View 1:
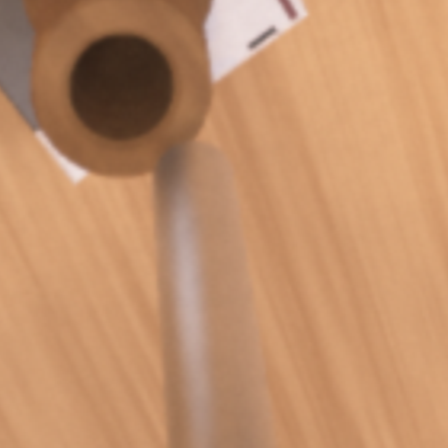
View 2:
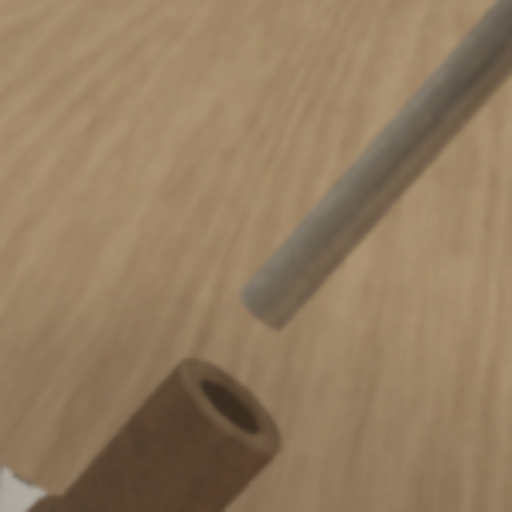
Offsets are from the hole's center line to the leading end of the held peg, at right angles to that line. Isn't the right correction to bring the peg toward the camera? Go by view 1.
Yes
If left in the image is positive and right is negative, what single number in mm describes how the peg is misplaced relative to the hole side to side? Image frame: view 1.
-6 mm
